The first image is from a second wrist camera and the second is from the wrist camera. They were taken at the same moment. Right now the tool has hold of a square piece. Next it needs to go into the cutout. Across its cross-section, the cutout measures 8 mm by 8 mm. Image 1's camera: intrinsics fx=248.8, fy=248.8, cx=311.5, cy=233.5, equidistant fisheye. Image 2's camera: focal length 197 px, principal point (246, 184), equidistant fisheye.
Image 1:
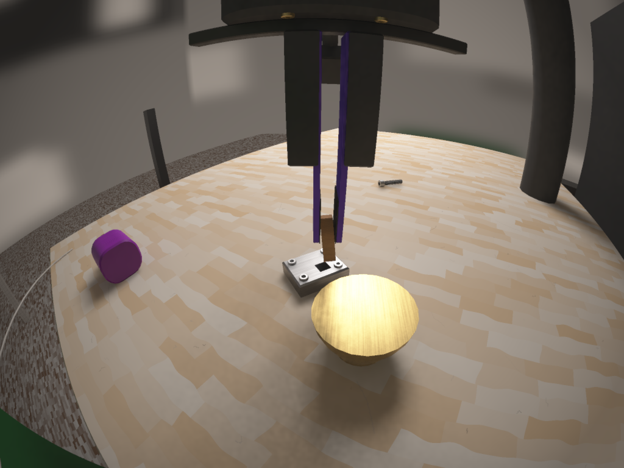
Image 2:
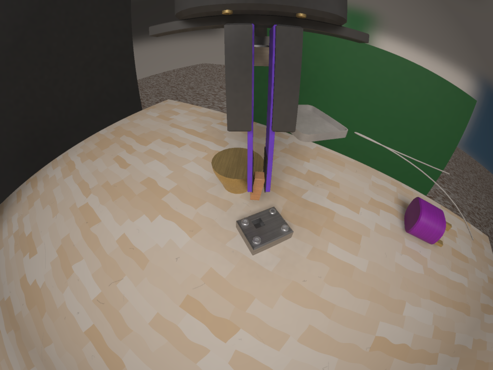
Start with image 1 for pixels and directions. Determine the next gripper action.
Tilt the square piece's top 3 degrees to the right and 10 degrees nearer to the camera, pivoting on its tip. Turn it 27 degrees anticlockwise, as seen from its top. Move the square piece 4.3 mm to the left and 13.3 mm further from the camera. Then push it straight in.
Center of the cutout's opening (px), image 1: (322, 266)
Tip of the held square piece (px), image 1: (329, 259)
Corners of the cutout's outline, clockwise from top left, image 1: (314, 265), (325, 261), (331, 267), (320, 271)
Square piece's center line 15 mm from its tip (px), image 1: (327, 235)
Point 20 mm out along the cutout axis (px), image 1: (322, 241)
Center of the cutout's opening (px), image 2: (258, 222)
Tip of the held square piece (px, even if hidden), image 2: (254, 196)
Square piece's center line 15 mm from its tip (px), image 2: (257, 185)
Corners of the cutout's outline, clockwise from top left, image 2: (251, 221), (260, 217), (265, 224), (256, 228)
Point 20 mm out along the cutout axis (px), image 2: (260, 206)
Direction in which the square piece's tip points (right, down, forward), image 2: [-0.10, 0.59, 0.80]
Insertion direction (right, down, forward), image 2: [-0.05, 0.73, 0.68]
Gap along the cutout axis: 16.1 mm
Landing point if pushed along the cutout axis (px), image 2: (252, 209)
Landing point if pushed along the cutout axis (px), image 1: (329, 279)
